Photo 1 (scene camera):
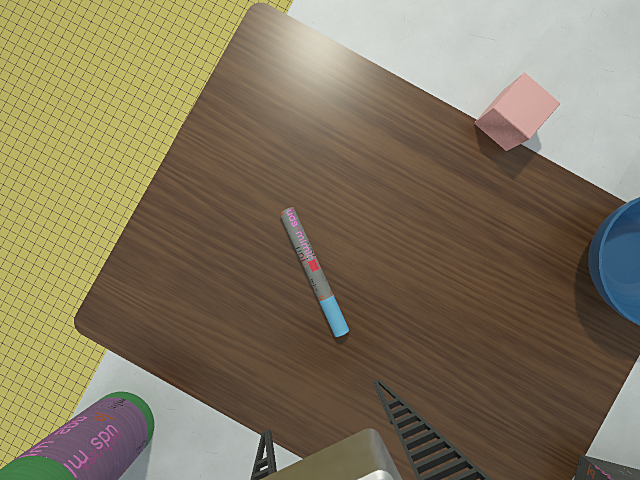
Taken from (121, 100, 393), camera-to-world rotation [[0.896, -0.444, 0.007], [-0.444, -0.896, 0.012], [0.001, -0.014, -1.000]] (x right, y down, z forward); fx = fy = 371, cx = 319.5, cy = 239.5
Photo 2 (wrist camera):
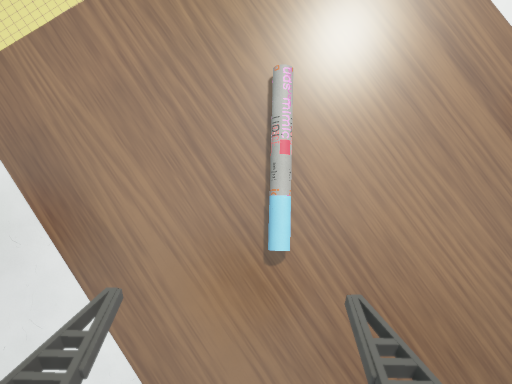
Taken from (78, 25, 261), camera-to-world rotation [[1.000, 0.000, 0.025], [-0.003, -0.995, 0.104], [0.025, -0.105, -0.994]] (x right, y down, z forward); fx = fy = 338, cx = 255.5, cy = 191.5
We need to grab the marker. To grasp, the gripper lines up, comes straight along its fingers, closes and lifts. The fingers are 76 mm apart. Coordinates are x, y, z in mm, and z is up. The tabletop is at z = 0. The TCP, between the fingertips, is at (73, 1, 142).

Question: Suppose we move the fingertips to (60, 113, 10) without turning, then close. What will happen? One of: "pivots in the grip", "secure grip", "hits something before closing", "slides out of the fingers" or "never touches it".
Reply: hits something before closing

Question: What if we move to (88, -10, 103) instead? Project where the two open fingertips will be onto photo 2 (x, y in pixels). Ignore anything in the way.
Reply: (185, 302) and (352, 307)

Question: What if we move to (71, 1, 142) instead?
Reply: (116, 292) and (339, 299)

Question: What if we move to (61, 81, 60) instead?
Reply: (157, 131) and (282, 136)

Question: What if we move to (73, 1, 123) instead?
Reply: (140, 283) and (331, 289)

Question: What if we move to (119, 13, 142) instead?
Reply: (256, 258) and (472, 265)

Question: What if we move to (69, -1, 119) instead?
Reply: (132, 288) and (318, 294)
